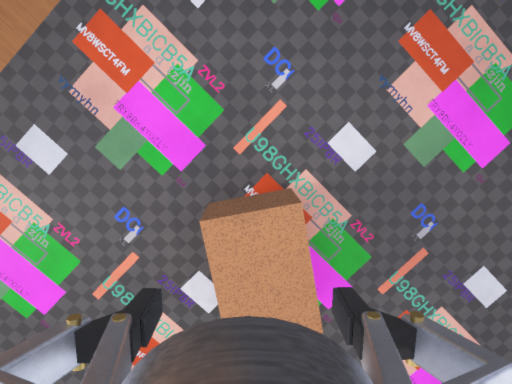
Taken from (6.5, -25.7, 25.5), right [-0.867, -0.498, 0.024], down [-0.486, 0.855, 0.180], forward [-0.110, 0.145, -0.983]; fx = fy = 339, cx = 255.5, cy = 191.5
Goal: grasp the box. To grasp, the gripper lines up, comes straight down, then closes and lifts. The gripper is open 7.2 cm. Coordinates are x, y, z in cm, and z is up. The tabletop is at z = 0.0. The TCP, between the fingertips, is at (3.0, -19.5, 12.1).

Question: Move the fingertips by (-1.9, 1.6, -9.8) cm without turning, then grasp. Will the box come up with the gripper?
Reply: Yes.
